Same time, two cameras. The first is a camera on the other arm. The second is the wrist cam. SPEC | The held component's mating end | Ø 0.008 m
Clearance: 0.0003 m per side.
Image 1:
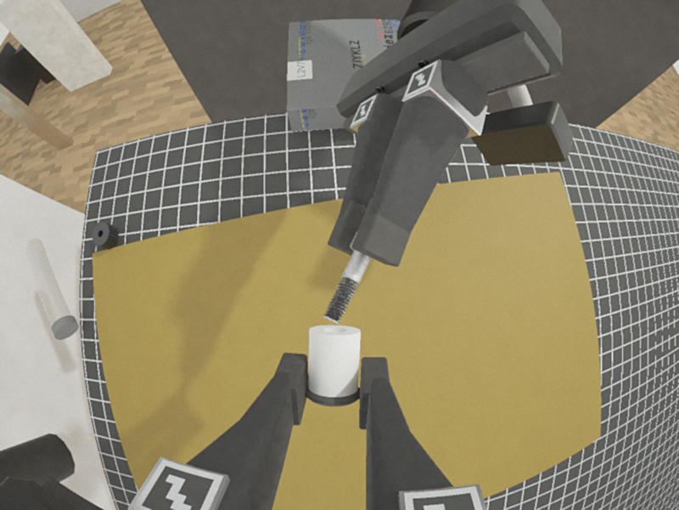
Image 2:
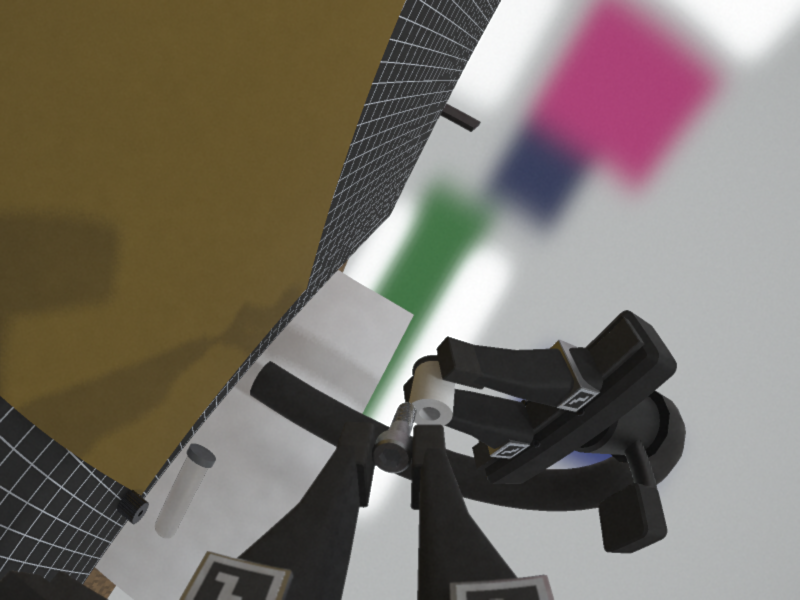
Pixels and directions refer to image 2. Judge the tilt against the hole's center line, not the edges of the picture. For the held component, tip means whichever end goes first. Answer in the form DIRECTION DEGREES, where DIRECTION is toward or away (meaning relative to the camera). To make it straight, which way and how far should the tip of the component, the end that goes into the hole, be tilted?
toward 27
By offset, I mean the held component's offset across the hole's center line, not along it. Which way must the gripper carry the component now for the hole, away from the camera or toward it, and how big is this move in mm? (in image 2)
Away from the camera, 2 mm.
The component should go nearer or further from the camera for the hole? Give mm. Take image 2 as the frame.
Further, 2 mm.
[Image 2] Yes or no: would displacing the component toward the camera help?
No
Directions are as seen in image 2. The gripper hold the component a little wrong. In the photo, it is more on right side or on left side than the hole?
Left side
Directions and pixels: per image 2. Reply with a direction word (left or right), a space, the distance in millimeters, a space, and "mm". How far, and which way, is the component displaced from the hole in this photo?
left 9 mm
